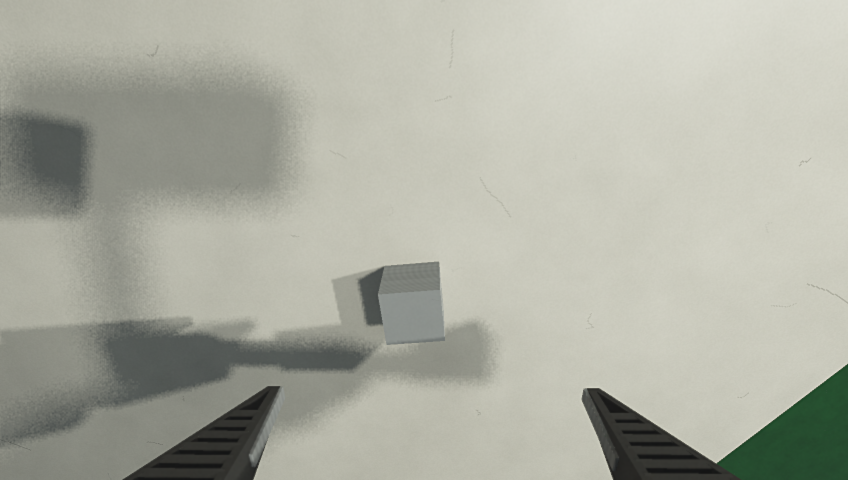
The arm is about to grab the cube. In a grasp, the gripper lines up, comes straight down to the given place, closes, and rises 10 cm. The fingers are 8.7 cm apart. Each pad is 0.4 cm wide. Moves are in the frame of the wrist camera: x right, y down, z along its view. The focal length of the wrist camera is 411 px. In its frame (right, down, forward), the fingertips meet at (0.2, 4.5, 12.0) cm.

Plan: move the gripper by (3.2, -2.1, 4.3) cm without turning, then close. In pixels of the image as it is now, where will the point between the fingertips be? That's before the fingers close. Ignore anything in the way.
(511, 300)

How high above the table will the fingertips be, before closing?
1.5 cm

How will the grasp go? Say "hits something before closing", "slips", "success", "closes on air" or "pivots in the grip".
hits something before closing
